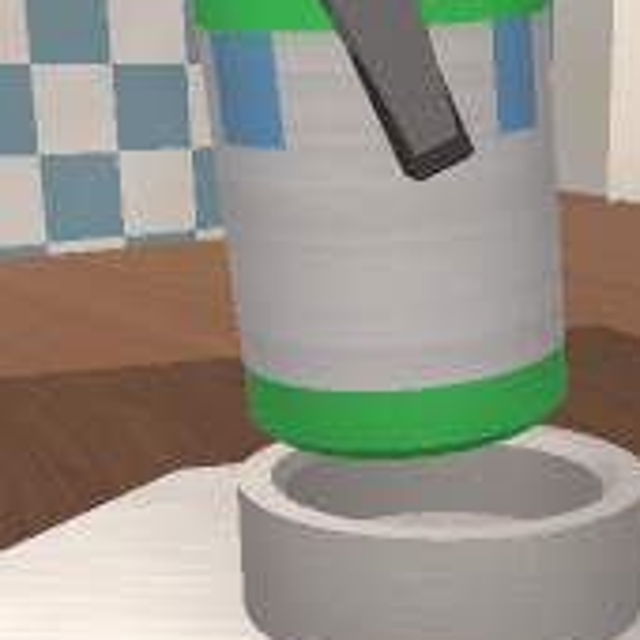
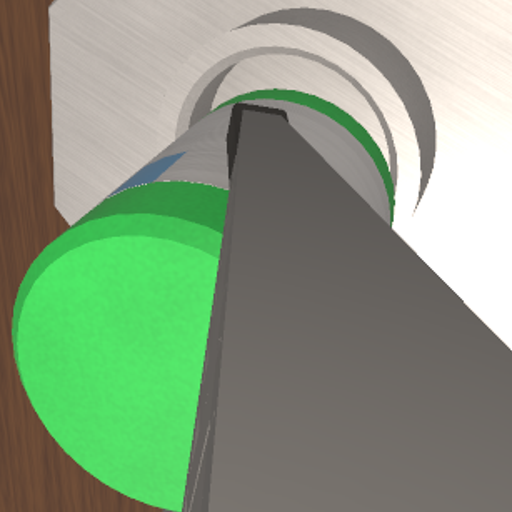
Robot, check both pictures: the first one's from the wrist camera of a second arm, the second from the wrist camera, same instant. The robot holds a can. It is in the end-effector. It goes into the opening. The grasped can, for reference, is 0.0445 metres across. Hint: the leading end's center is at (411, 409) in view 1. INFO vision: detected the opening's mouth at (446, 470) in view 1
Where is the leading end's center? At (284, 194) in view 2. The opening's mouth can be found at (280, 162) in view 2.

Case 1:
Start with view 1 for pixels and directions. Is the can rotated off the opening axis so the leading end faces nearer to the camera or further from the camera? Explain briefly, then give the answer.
If it were straight, the can would be seen about 75° from end-on
It's seen about 72° from end-on
Its rear end leans 75 - 72 = 3° nearer to the camera, so its leading end points further from the camera
So: Further
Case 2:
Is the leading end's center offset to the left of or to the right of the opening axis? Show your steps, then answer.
Leading end at (411, 409), opening at (446, 470)
Gap along the axis ≈ 8.8 mm
Pushed straight in, it lands at (412, 468)
Its miss has a component of 34.4 px to the left
Scale that way ≈ 6.97 px/mm
Offset = 34.4 / 6.97 = 4.9 mm
So: Left
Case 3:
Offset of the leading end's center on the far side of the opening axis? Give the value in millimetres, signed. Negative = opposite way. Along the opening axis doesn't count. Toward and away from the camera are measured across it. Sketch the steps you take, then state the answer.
View 1: leading end at (411, 409), opening at (446, 470)
View 2: leading end at (284, 194), opening at (280, 162)
Let g be the gap along the axis, d the offset away from view 1's camera, and s the offset to the right in view 1
s ≈ -4.9 mm
In view 1 it looks 8.7 mm out along the axis: 0.96 g + 0.29 d = 8.7
In view 2 it looks 3.9 mm out along the axis: 0.47 g + 0.85 d + 0.23 s = 3.9
Solving: g = 8.7 mm, d = 1.1 mm
So: 1.1
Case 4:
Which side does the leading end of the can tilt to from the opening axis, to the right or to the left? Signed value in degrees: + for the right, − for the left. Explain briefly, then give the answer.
Leading end at (411, 409)
30 mm back along its center line: (391, 196)
If it were straight, that would be at (409, 193)
The difference has a component of 17.3 px to the left
At about 7.48 px/mm, that's 17.3 / 7.48 = 2.3 mm
Its rear end leans asin(2.3 / 30) = 4° that way, so its leading end points to the right
So: 4
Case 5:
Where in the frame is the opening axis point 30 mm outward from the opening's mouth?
(445, 261)
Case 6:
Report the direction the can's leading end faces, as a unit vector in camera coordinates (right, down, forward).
[0.04, 0.91, 0.41]
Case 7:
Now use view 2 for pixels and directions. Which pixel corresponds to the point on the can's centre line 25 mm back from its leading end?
(250, 246)
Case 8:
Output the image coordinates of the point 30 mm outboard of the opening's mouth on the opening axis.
(224, 219)
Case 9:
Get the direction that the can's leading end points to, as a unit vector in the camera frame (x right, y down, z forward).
[0.29, -0.34, 0.90]
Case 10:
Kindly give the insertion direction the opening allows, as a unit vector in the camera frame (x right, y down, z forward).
[0.38, -0.35, 0.86]
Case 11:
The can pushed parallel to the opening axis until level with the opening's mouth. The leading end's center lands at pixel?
(298, 178)
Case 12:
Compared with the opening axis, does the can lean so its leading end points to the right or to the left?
Left
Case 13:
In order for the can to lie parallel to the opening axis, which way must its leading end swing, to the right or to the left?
Right
